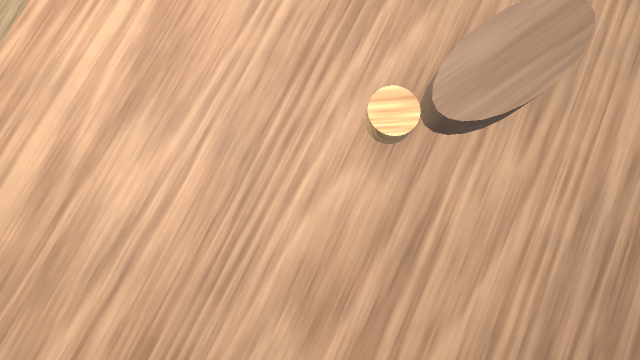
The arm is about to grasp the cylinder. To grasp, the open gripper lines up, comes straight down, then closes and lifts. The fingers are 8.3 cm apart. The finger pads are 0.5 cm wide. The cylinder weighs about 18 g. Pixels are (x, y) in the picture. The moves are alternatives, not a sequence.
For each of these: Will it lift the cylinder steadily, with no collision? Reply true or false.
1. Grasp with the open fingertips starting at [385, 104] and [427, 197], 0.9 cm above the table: false
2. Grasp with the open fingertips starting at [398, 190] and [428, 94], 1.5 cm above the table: false
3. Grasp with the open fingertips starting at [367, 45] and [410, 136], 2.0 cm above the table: true
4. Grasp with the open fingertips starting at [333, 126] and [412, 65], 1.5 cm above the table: false
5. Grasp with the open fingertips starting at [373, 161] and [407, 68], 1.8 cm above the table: true
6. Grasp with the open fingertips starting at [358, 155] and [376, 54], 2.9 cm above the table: false
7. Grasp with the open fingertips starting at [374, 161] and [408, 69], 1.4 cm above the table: true
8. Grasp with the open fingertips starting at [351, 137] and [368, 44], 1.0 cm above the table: false
